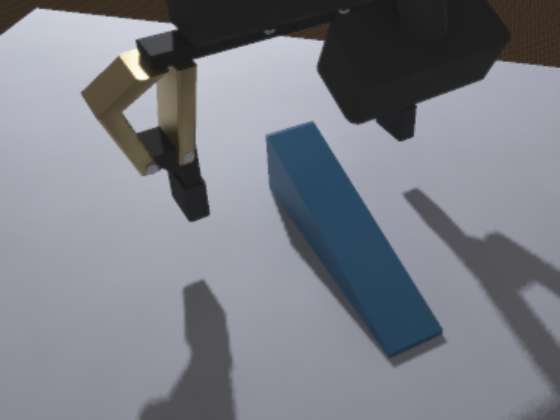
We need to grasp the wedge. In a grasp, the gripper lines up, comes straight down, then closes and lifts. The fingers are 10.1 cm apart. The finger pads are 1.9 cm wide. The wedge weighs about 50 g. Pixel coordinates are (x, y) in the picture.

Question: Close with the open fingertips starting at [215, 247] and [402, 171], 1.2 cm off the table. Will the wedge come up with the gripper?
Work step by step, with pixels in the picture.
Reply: Way in: clear.
The fingers overlap it by 1.6 cm from their tips.
Width at the pads: 2.5 cm
Once gripped, the pads press on it head-on.
Weight: about 50 g
Center of mass: [329, 212], 0.7 cm horizontally from the middle of where it's gripped
The pads can hold that.
Answer: Yes.
